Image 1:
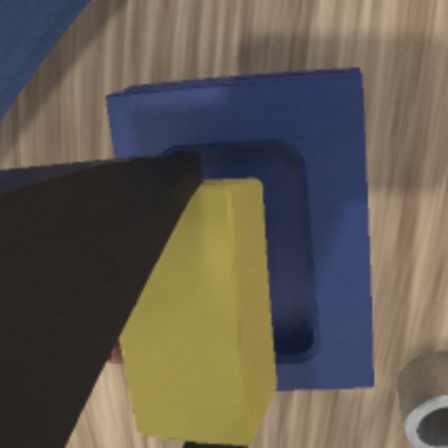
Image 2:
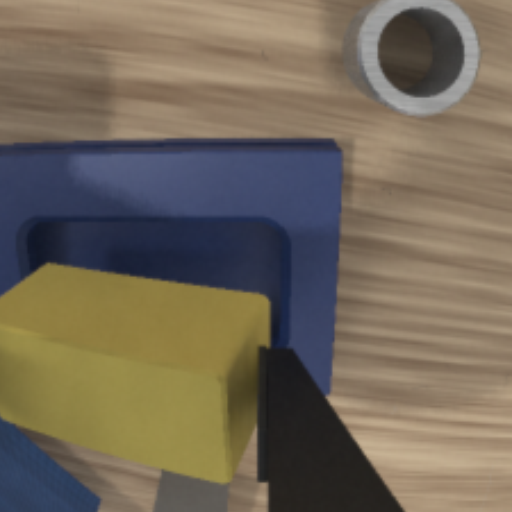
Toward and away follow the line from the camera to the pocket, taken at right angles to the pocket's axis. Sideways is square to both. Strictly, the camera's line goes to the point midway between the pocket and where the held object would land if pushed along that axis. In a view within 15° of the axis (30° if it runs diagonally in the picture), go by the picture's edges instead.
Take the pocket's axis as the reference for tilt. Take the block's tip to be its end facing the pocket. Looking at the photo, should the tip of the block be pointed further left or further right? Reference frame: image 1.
It should be pointed further left.
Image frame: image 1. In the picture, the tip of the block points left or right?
right
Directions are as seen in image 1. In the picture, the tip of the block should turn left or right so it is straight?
left
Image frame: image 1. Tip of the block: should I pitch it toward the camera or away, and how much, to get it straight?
Toward, 12°
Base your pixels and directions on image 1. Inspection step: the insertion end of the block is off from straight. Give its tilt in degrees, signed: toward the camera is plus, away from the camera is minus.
-12°
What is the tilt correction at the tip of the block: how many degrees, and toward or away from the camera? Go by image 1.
12° toward the camera
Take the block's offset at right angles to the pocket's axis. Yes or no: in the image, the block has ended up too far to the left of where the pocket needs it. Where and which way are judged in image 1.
Yes
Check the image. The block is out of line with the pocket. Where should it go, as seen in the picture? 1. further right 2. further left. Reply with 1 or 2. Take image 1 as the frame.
1
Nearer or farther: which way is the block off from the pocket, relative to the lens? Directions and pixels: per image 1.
Farther
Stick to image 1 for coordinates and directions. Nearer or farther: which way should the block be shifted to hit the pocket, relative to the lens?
Nearer
